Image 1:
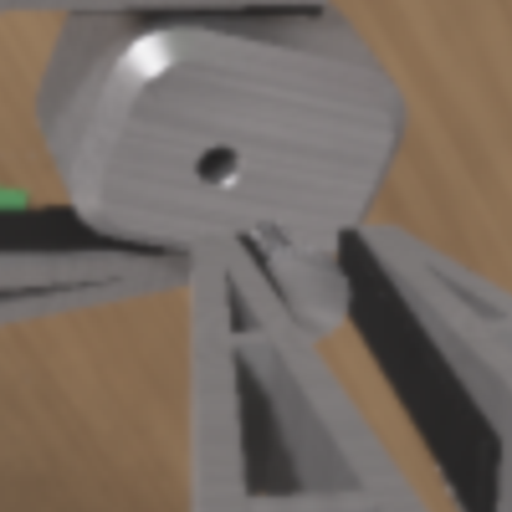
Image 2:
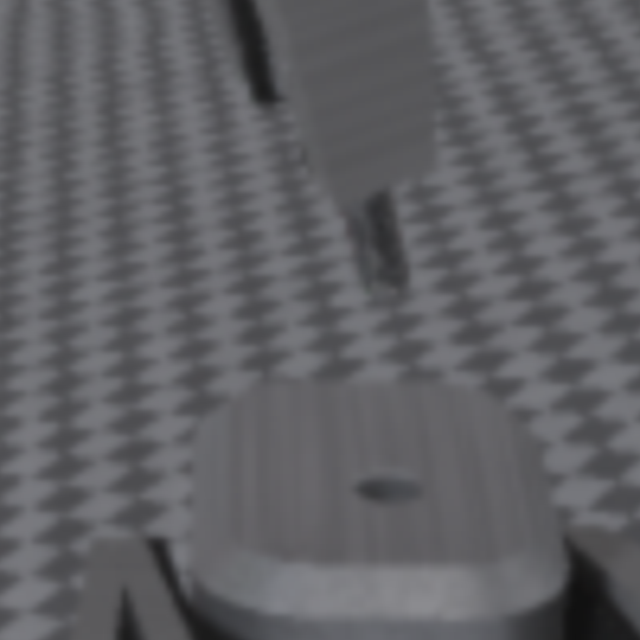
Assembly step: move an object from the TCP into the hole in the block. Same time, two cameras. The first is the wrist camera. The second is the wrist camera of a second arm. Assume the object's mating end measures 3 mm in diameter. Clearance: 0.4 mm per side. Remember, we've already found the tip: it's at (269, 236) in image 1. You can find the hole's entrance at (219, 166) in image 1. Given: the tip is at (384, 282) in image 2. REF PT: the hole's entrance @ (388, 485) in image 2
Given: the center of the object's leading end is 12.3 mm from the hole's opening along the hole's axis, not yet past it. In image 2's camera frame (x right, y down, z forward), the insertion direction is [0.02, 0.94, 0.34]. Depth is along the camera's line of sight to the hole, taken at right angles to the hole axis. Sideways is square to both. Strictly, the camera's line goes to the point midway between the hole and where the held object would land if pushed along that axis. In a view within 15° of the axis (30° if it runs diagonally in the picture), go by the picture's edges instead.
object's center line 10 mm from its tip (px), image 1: (290, 274)
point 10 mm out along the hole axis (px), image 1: (253, 228)
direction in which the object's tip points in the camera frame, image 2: [0.26, 0.82, 0.51]
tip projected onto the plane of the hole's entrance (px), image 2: (375, 482)
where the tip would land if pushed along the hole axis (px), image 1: (227, 160)

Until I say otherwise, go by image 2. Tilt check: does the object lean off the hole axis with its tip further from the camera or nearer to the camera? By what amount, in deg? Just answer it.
14° further

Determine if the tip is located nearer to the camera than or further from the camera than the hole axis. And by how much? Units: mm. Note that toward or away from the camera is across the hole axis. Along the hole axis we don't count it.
0.4 mm further

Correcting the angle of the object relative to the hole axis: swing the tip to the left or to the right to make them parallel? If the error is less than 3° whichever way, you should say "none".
left

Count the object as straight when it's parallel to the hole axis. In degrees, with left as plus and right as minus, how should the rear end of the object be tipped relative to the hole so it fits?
-11°

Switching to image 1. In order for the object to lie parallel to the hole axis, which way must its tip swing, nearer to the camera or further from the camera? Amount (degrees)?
18° nearer

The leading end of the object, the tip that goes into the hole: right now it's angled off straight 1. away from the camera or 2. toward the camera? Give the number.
1
